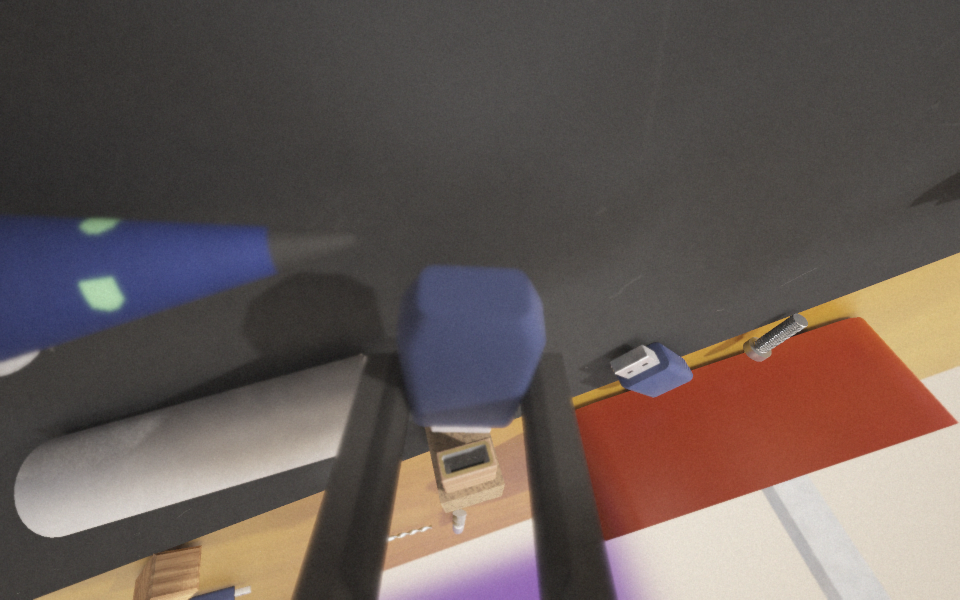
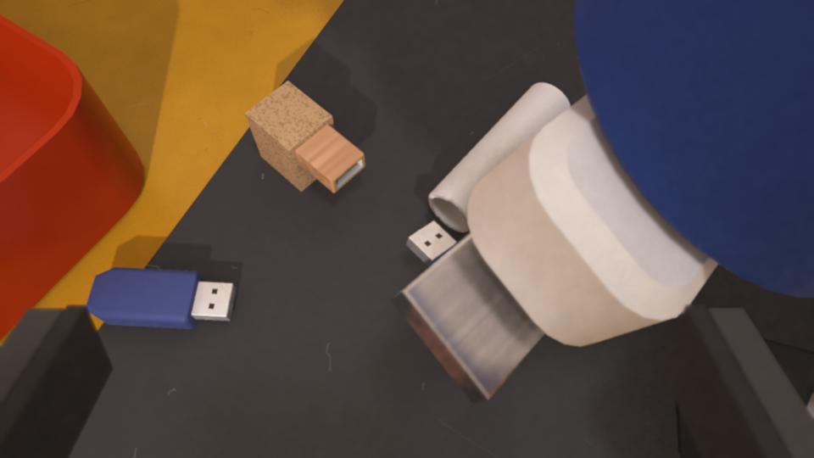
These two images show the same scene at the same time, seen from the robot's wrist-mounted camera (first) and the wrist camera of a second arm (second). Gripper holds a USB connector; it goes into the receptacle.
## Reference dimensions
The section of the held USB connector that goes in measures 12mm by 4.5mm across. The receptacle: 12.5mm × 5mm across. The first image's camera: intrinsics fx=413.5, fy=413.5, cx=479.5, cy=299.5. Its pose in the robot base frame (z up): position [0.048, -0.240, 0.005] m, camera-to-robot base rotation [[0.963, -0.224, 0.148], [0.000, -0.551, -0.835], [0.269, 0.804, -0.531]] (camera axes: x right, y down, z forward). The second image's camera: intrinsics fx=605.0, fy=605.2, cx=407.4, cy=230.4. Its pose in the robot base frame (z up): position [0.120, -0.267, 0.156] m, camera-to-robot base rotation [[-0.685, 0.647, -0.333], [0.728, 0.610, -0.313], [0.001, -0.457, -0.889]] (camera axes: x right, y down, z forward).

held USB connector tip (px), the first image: x=461, y=421
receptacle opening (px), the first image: x=466, y=459
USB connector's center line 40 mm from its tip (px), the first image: x=471, y=321
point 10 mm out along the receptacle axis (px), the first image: x=465, y=450
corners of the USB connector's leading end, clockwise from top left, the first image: x=432, y=410, x=489, y=411, x=489, y=433, x=431, y=431
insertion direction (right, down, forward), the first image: [0.00, 0.55, 0.83]
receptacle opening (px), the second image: x=349, y=173
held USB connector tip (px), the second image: x=419, y=232
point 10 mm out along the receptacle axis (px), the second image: x=369, y=190
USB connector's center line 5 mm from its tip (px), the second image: x=430, y=242
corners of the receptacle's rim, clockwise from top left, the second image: x=335, y=181, x=361, y=158, x=362, y=166, x=336, y=188
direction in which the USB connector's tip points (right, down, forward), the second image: [-0.68, -0.66, 0.34]
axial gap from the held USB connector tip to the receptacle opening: 33 mm
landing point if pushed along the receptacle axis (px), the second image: x=349, y=173
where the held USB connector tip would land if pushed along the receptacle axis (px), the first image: x=465, y=458
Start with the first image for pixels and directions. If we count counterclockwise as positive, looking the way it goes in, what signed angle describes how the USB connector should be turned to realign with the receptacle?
16°
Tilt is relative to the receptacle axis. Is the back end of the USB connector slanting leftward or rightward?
It slants rightward.
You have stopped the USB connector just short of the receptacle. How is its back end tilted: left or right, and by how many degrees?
Right, 4°
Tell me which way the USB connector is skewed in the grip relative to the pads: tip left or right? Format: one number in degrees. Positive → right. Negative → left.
-4
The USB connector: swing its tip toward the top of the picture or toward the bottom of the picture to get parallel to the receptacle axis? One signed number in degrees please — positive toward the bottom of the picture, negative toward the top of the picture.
-1
